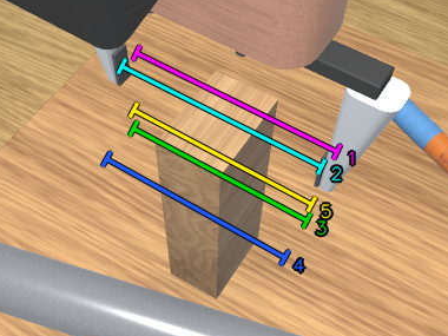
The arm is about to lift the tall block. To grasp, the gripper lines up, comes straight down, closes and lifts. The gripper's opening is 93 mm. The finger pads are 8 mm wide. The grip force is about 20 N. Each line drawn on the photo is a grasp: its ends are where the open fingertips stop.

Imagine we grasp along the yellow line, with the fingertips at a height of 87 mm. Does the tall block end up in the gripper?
Yes.
